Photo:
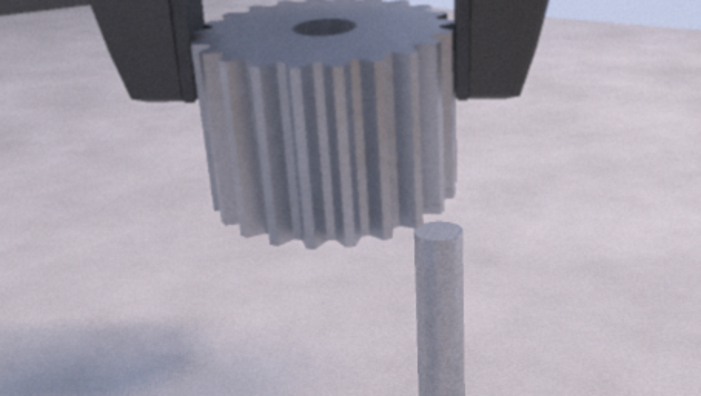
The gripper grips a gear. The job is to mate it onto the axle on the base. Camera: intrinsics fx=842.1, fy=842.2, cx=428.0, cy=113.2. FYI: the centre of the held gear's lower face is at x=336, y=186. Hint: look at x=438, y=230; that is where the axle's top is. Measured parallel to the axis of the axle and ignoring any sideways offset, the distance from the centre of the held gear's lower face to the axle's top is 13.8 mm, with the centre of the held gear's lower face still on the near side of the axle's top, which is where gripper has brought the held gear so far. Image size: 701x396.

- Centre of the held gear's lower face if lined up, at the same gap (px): x=436, y=145
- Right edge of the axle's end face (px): x=462, y=229
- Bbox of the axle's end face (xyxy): [413, 221, 462, 240]
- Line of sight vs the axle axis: 68°
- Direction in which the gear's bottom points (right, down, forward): [0.03, 0.93, 0.37]
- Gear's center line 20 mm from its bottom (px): x=325, y=39

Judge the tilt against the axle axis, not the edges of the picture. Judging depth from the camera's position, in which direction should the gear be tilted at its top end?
Away from the camera's position

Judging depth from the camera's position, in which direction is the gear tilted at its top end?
Toward the camera's position

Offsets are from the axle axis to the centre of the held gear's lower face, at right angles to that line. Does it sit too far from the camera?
No.
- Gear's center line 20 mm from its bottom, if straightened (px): x=328, y=34
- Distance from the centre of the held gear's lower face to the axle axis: 22.2 mm
